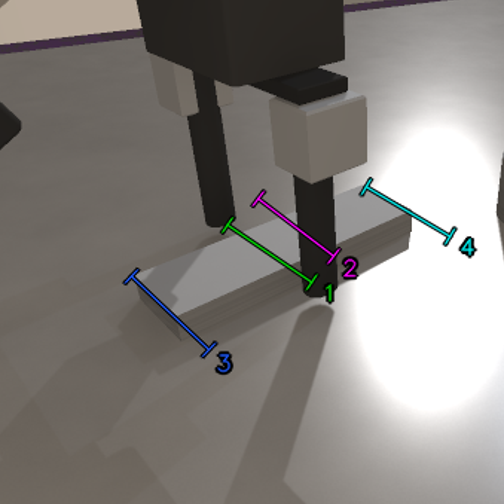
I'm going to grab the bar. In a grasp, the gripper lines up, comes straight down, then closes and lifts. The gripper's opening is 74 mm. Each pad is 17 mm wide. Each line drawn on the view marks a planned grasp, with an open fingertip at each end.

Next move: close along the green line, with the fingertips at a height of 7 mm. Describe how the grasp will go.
It's held firmly, and lifts cleanly.
